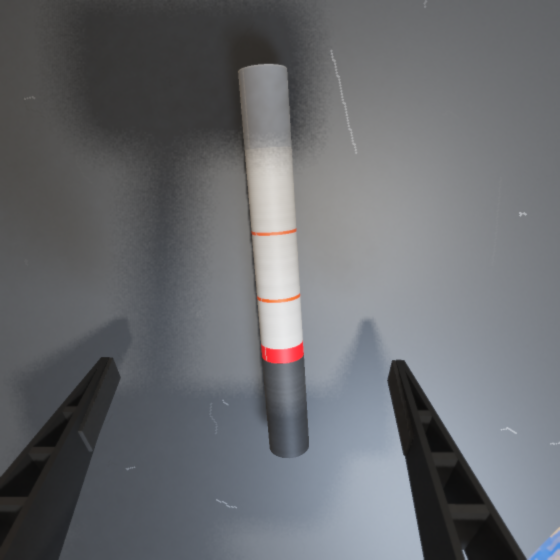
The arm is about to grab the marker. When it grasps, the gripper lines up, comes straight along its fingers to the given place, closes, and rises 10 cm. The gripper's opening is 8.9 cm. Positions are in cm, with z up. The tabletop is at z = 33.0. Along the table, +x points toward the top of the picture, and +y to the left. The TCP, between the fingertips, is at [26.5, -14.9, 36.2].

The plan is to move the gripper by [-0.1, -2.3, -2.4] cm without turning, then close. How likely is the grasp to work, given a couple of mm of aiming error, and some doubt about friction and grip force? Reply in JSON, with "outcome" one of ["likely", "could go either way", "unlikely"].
{"outcome": "likely"}

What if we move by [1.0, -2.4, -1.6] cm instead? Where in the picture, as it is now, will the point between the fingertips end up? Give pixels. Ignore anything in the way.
[324, 322]
